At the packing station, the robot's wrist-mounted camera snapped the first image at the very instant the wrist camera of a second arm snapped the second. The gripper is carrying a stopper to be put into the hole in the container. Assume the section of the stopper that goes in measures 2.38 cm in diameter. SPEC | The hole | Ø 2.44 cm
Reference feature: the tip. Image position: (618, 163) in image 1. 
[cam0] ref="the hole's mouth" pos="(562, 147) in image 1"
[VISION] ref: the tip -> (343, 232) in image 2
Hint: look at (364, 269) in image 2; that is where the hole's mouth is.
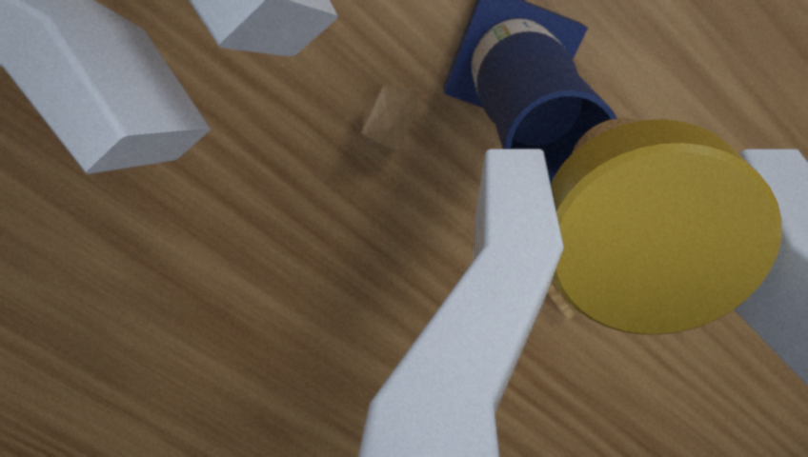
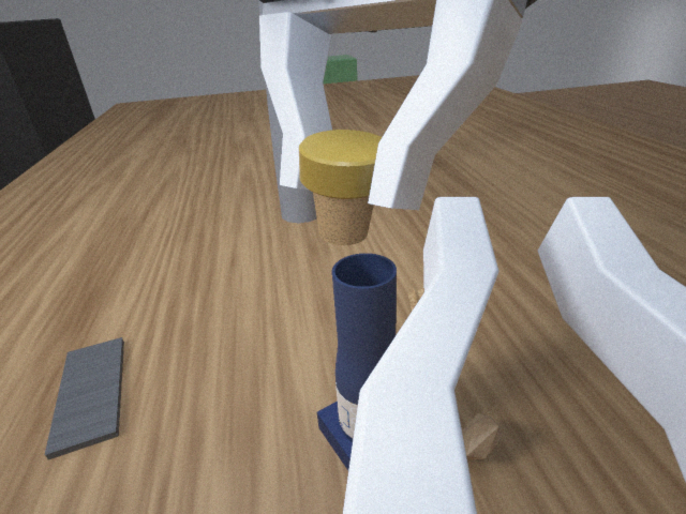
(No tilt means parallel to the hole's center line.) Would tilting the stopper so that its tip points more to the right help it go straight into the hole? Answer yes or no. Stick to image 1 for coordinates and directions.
no
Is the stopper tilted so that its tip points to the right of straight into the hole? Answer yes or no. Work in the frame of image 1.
yes
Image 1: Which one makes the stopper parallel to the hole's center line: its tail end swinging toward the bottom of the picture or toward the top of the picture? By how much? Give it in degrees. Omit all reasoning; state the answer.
0°
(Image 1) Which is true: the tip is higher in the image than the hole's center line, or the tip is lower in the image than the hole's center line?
Higher
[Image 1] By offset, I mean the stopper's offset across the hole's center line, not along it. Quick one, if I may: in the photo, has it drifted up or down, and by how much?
Up, 2.5 mm
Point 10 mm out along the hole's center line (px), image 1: (571, 162)
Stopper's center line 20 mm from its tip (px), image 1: (638, 204)
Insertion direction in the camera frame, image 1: [0.05, -0.47, 0.88]
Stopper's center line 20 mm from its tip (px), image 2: (344, 186)
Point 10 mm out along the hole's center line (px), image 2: (363, 248)
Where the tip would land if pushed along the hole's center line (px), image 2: (345, 266)
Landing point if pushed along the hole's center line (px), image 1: (598, 137)
